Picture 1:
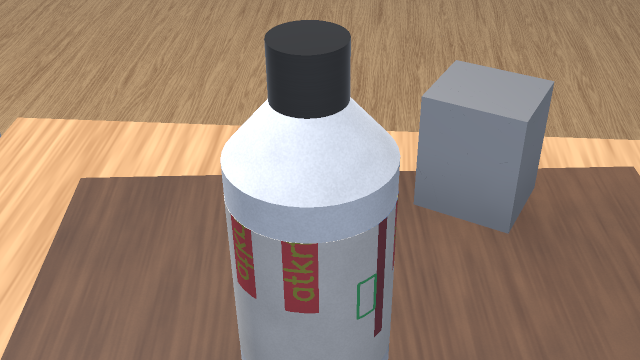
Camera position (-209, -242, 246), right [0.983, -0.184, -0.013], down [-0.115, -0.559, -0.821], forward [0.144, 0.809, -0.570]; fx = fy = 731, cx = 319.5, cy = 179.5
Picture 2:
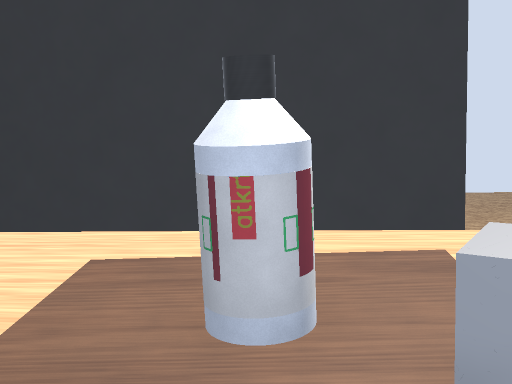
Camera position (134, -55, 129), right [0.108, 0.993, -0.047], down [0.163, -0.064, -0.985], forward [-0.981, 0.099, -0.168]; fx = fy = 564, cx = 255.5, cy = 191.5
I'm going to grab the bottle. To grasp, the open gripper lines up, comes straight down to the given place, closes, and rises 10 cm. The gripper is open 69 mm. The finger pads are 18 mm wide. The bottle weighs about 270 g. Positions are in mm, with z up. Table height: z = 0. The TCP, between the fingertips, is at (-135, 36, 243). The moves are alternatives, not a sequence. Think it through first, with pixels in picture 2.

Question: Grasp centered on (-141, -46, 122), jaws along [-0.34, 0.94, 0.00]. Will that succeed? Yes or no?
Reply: Open fingertips: (142, 115) and (276, 107)
Their height above the table: 122 mm
Way in: a finger hits the bottle at (266, 54).
Answer: No

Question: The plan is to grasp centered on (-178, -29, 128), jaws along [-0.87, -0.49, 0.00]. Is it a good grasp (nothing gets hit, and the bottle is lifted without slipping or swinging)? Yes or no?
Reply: Open fingertips: (209, 98) and (280, 95)
Their height above the table: 128 mm
Way in: clear.
The fingers overlap it by 21 mm from their tips.
Width at the pads: 27 mm
Once gripped, the pads press on it head-on.
Weight: about 270 g
Center of mass: (256, 217), 2 mm horizontally from the middle of where it's gripped
The pads can hold that.
Answer: Yes

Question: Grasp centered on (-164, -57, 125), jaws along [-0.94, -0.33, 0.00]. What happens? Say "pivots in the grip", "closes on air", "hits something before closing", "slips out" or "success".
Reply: Open fingertips: (170, 106) and (213, 105)
Their height above the table: 125 mm
Way in: clear.
Between the pads: nothing. They close 11 mm to the side of it.
Answer: closes on air
